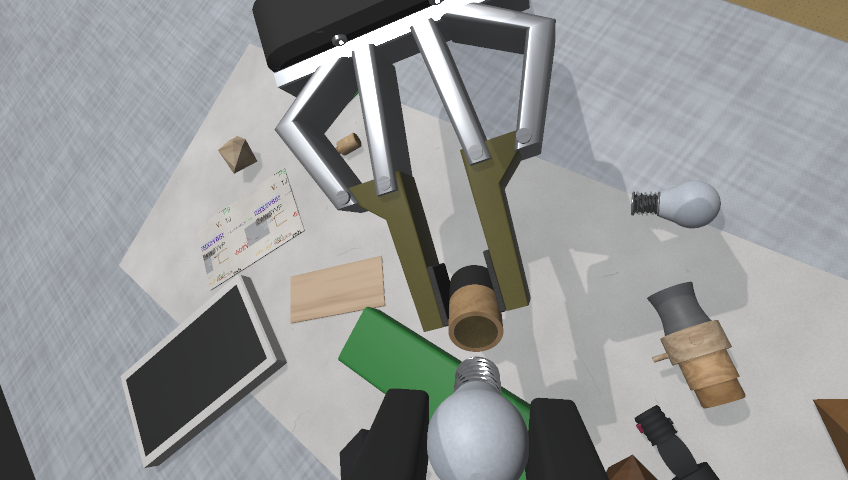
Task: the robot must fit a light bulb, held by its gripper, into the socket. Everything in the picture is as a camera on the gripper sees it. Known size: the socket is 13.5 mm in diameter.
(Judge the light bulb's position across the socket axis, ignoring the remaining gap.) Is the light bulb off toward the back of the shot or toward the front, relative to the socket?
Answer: Toward the front
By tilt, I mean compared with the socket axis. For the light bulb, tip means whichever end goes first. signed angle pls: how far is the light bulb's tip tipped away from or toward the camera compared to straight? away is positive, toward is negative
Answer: +16°
